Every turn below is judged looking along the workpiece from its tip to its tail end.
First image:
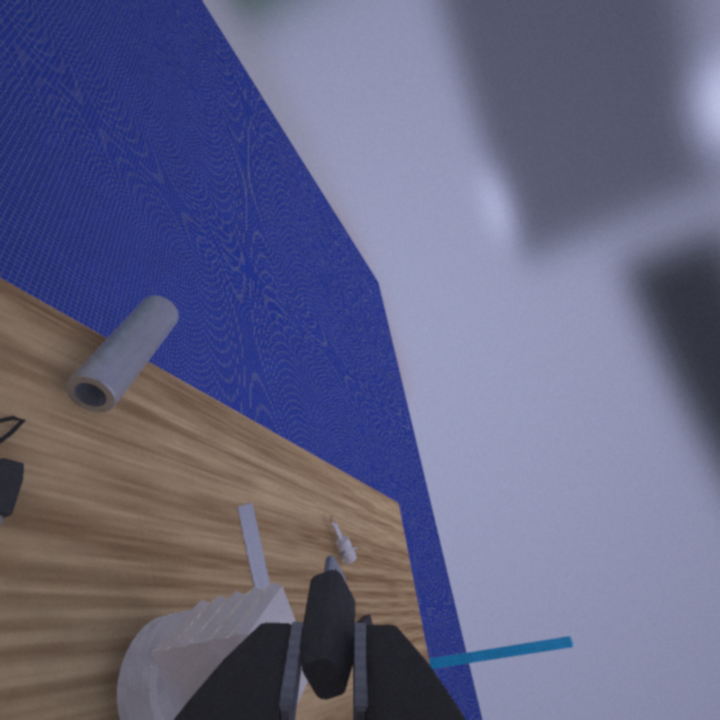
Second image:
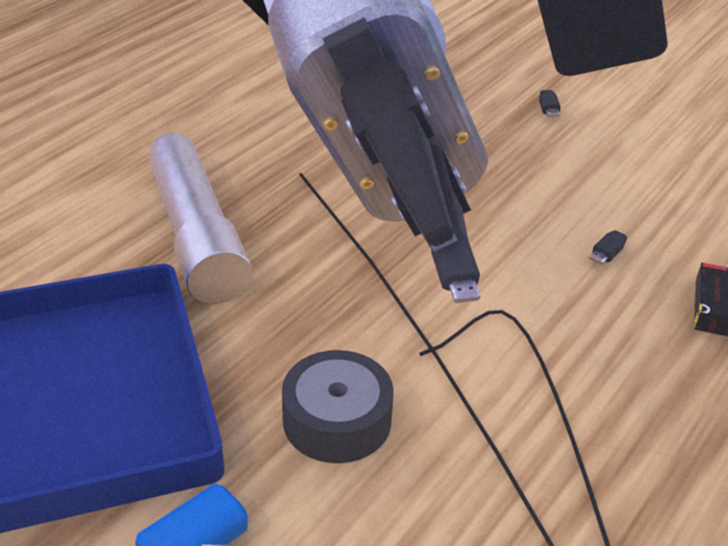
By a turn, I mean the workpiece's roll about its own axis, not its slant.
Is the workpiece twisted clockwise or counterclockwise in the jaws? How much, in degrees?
Clockwise, 26°
